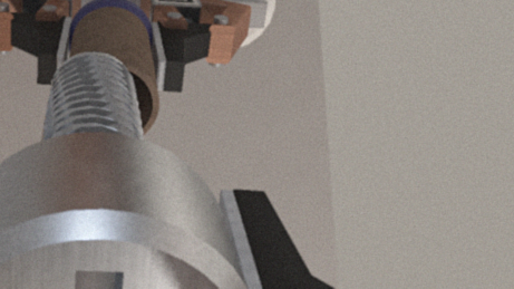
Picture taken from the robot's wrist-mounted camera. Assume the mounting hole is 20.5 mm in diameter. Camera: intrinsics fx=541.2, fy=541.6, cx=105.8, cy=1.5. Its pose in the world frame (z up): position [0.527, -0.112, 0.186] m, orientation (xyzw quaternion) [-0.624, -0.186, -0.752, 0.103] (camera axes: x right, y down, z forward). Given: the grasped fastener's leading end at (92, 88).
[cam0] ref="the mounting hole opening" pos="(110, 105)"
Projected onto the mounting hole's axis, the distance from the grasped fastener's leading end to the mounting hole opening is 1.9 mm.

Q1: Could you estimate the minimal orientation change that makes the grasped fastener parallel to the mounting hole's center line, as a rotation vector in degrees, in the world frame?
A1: [1, -1, 3]
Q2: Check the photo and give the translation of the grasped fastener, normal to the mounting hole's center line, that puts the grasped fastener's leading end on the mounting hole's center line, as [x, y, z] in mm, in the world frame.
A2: [2.8, -3.7, 5.3]
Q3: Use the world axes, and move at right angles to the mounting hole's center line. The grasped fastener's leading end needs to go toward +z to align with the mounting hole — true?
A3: Yes
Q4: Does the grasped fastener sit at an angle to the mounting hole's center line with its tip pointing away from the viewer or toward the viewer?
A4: Away
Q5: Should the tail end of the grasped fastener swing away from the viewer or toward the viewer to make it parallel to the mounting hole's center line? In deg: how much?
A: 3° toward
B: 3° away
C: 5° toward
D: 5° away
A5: B
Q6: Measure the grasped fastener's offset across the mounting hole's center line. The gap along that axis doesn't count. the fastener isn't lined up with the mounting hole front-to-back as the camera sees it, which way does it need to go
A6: back, away from the camera
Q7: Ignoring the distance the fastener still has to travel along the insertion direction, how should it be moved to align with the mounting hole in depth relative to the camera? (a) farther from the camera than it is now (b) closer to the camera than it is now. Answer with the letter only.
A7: a
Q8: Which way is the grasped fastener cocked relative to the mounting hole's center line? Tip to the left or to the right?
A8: Left
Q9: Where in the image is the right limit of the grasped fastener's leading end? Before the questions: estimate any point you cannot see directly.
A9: (130, 89)
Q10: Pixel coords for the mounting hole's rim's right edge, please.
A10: (152, 106)
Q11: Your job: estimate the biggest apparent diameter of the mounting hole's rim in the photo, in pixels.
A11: 85 px
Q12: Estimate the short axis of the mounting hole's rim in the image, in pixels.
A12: 74 px
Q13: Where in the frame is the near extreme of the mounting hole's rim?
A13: (112, 67)
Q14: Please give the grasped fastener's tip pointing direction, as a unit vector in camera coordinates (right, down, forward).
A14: [-0.03, -0.28, 0.96]
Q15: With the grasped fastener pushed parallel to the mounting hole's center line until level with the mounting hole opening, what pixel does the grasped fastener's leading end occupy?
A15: (92, 84)
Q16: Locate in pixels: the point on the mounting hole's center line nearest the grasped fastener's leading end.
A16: (110, 109)
